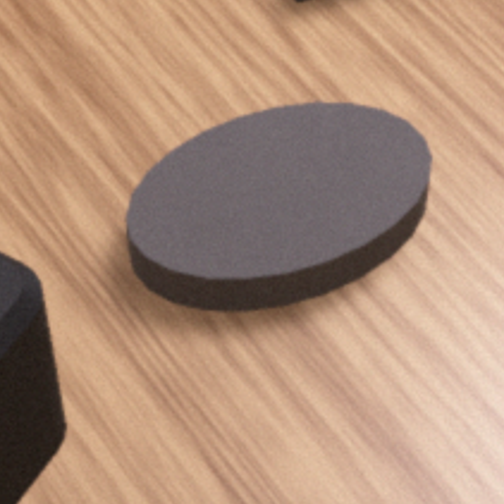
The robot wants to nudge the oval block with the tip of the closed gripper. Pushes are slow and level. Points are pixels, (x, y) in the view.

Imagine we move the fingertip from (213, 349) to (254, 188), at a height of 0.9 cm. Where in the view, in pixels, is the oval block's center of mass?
(281, 203)

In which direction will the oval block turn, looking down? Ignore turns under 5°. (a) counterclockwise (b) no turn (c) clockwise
c
